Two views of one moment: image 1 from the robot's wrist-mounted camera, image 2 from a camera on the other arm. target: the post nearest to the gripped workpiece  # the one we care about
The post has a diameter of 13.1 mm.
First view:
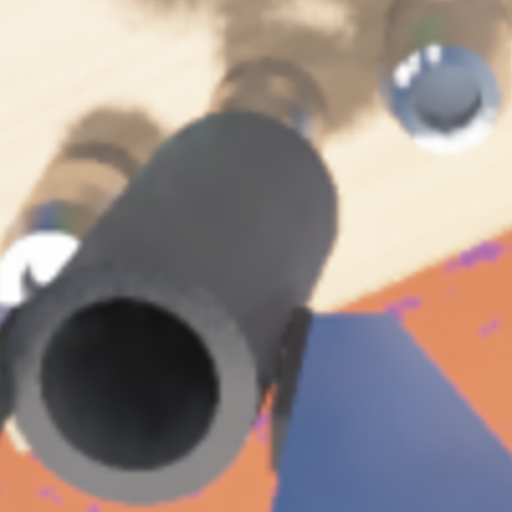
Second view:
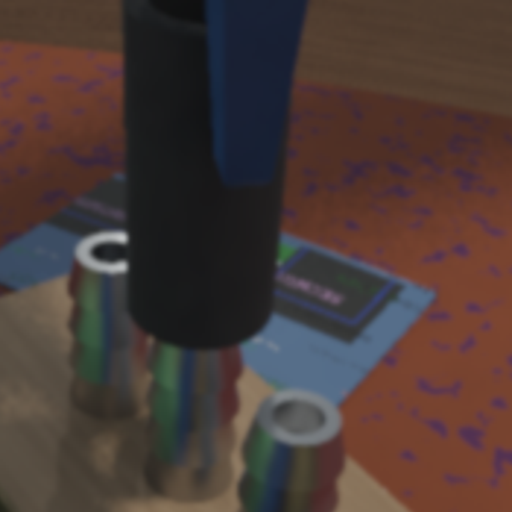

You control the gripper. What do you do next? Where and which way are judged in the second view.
Swing the gripped workpiece's rear end 5.4 deg to the far side, pivoting on its leading end. Then slide it straight on.

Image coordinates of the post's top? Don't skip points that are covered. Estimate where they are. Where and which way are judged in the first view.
(244, 193)

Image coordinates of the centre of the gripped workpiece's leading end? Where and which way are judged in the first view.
(240, 208)

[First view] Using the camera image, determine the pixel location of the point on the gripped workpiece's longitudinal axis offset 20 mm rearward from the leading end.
(195, 280)

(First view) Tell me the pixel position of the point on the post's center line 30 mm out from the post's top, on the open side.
(207, 314)

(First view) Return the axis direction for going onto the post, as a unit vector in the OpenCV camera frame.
[0.07, -0.24, 0.97]

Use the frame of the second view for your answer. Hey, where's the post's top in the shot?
(197, 326)

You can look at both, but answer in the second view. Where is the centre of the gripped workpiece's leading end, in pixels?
(200, 302)

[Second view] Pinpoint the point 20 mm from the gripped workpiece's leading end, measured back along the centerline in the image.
(205, 171)

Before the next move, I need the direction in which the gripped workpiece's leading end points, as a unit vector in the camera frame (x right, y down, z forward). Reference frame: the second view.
[0.03, 0.67, 0.74]

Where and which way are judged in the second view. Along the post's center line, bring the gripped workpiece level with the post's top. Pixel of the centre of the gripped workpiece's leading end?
(198, 326)

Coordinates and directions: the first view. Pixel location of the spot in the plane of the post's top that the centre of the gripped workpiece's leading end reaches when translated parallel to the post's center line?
(244, 194)

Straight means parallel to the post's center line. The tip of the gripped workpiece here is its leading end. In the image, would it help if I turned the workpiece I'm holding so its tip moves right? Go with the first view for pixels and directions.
No

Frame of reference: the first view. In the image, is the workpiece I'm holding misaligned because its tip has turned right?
Yes
